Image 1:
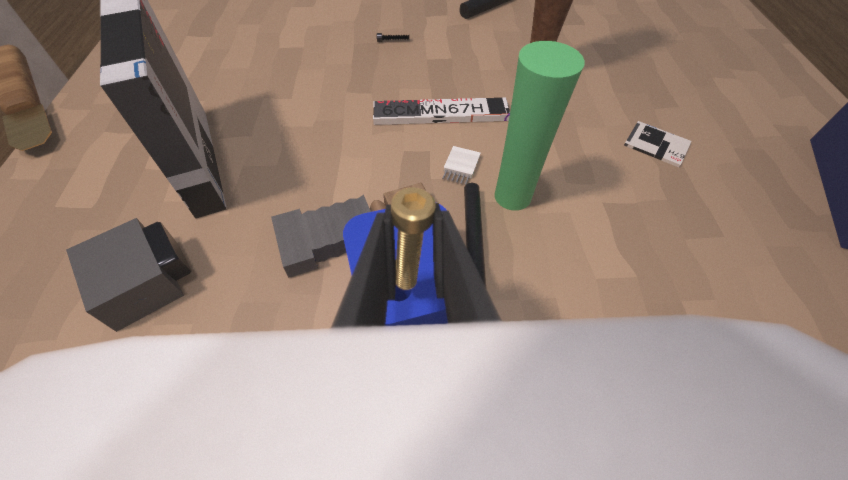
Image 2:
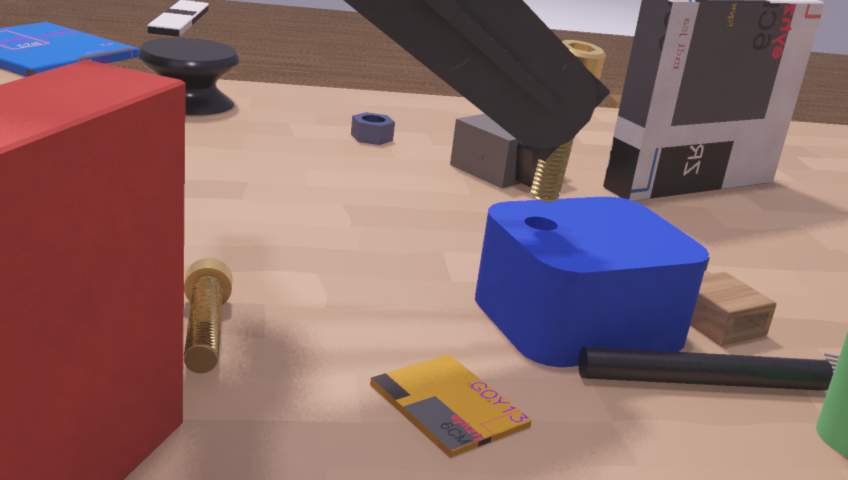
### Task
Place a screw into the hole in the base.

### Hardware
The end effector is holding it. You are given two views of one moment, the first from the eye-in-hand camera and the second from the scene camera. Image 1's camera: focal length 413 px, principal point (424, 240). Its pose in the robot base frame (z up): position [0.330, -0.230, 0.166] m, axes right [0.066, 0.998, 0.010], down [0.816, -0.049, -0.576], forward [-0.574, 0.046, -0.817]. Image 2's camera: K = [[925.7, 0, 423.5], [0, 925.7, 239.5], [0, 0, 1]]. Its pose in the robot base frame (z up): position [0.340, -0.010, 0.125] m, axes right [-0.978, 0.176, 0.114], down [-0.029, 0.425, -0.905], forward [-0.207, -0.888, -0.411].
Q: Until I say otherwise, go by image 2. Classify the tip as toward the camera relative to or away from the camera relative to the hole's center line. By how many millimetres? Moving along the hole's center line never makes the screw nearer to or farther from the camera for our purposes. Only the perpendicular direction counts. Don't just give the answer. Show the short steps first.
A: Image 2: tip at (544, 196), hole at (541, 223)
Image 1: tip at (405, 281), hole at (399, 290)
Let g be the gap along the axis, d the offset away from image 2's camera, and s the offset to the right in image 2
s ≈ -0.4 mm
In image 2 it looks 7.3 mm out along the axis: 0.93 g + 0.38 d = 7.3
In image 1 it looks 2.7 mm across the axis (right is positive): -0.92 d + 0.39 s = 2.7
Solving: g = 9.1 mm, d = -3.1 mm
Answer: Toward, 3.1 mm
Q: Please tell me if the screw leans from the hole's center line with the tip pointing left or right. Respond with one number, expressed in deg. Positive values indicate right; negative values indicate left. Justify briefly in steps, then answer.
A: Tip at (544, 196)
30 mm back along its center line: (570, 91)
If it were straight, that would be at (564, 87)
The difference has a component of 7.4 px right
At about 3.96 px/mm, that's 7.4 / 3.96 = 1.9 mm
Its top leans asin(1.9 / 30) = 4° that way, so its tip points left
Answer: -4
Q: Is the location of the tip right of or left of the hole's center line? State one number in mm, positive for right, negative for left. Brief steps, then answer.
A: Tip at (544, 196), hole at (541, 223)
Gap along the axis ≈ 9.2 mm
Pushed straight in, it lands at (538, 227)
Its miss has a component of 1.5 px left
Scale that way ≈ 3.67 px/mm
Offset = 1.5 / 3.67 = 0.4 mm
Answer: -0.4
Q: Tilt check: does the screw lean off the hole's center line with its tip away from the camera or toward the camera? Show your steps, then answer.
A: Tip at (544, 196)
30 mm back along its center line: (570, 91)
If it were straight, that would be at (564, 87)
The difference has a component of 1.8 px toward the camera
At about 0.96 px/mm, that's 1.8 / 0.96 = 1.9 mm
Its top leans asin(1.9 / 30) = 4° that way, so its tip points away from the camera
Answer: Away
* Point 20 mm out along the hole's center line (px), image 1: (396, 261)
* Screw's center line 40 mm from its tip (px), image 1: (413, 205)
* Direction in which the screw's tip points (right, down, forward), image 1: [-0.09, 0.61, 0.79]
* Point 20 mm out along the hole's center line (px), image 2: (553, 155)
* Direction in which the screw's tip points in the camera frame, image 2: [-0.16, 0.87, 0.47]
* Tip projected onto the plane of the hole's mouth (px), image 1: (406, 293)
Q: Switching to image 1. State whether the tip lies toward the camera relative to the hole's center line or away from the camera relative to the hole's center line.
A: Toward
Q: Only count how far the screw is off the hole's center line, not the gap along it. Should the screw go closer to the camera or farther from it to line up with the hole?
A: Farther
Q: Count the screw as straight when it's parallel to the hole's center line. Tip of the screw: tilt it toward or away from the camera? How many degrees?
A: Away, 2°
